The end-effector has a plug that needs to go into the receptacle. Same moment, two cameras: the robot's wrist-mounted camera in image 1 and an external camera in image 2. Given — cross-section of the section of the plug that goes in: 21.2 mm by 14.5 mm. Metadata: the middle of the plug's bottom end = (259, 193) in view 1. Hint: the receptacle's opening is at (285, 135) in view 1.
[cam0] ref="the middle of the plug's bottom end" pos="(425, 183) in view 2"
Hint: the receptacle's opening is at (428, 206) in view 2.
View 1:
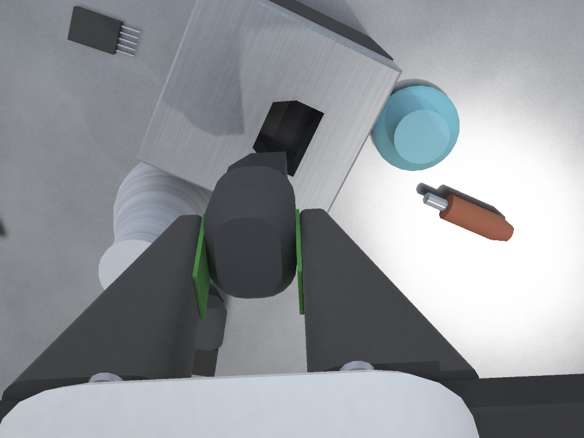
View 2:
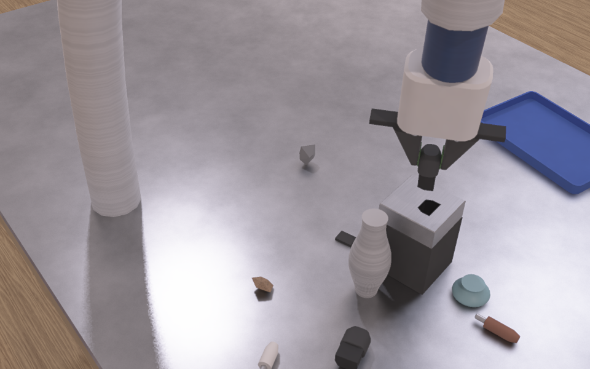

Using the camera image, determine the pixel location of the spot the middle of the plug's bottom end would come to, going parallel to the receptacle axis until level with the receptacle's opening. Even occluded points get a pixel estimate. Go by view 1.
(264, 155)
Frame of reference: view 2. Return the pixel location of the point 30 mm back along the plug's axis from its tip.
(430, 157)
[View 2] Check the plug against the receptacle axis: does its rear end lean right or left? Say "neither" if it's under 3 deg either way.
neither
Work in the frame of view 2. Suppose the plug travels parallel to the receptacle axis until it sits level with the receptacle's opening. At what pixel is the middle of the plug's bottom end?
(421, 209)
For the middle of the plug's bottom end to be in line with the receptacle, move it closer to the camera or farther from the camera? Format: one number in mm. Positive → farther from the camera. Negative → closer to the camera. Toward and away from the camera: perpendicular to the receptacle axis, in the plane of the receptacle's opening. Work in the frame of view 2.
6.1
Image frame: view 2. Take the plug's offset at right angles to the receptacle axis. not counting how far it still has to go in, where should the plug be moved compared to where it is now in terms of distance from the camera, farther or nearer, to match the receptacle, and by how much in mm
farther, 6.1 mm
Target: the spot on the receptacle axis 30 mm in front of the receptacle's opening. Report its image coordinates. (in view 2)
(433, 182)
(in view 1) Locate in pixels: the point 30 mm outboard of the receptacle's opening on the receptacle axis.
(284, 166)
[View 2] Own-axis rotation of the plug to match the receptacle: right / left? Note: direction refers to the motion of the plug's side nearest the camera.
Left
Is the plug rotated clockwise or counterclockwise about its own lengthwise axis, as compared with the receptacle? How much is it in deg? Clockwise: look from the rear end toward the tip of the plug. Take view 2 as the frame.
Counterclockwise, 27.8 deg
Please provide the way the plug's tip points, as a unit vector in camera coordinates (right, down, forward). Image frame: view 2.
[0.00, 0.77, 0.64]
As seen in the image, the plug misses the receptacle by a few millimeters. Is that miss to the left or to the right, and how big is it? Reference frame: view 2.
To the left, 6.3 mm
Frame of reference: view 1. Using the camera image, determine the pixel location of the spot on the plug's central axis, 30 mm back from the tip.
(251, 241)
